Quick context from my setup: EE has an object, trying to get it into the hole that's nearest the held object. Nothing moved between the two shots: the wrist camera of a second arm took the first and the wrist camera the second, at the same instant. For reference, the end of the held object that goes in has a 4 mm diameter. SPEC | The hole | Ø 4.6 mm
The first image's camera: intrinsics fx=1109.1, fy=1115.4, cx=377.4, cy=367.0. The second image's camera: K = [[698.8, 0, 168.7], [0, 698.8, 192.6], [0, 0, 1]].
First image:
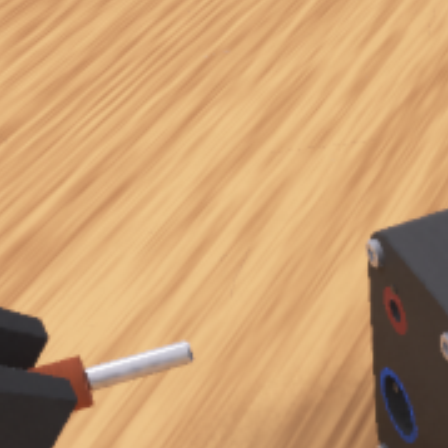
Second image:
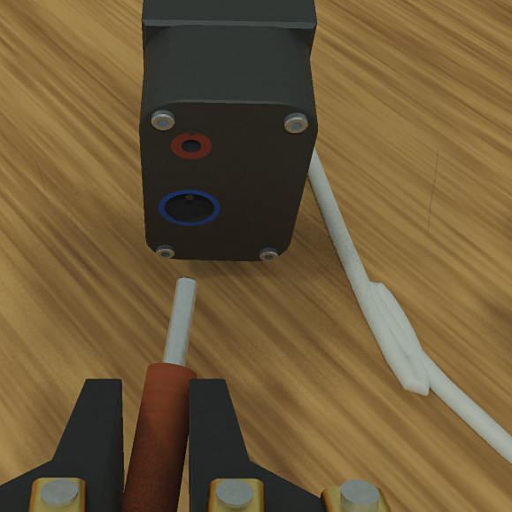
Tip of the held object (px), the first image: (191, 351)
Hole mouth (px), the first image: (395, 310)
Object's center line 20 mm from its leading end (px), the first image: (74, 384)
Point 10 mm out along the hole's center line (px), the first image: (345, 327)
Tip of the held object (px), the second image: (187, 280)
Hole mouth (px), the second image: (191, 145)
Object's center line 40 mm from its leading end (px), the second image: (149, 507)
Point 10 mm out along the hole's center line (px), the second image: (190, 180)
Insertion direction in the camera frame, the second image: [0.03, -0.80, 0.60]
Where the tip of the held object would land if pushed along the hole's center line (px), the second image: (191, 127)
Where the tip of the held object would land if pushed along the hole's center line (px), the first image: (393, 282)
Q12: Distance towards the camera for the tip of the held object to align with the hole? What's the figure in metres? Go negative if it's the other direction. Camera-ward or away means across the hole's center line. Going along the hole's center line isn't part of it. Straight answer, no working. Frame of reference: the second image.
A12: -0.0064
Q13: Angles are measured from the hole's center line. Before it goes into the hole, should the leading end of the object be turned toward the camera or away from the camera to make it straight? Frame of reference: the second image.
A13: away
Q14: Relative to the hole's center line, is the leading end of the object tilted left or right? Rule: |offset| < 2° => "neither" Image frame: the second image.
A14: Right
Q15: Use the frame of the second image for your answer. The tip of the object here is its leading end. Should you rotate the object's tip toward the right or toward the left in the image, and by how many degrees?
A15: Toward the left, 8°
